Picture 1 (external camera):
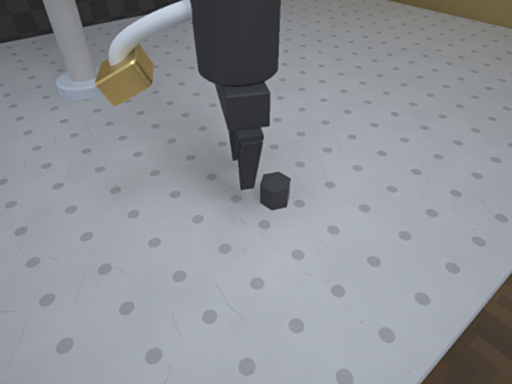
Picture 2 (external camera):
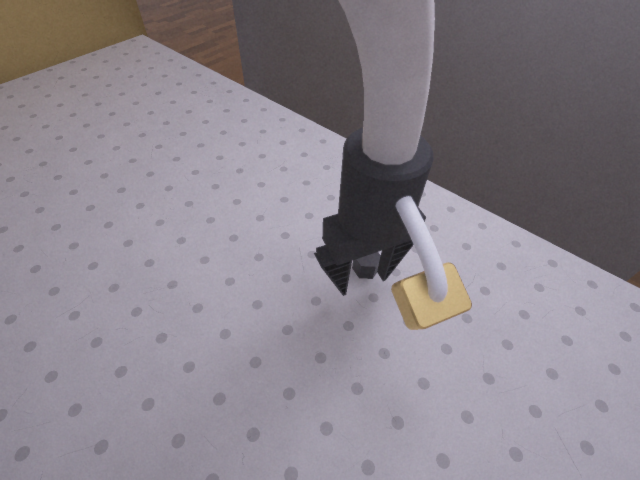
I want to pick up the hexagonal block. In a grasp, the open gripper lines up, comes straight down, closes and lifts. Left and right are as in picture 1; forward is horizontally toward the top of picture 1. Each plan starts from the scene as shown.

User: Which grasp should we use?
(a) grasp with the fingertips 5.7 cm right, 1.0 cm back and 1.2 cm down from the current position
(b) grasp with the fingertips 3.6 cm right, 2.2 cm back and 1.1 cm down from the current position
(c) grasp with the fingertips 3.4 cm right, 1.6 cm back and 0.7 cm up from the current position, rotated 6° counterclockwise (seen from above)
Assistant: (b)
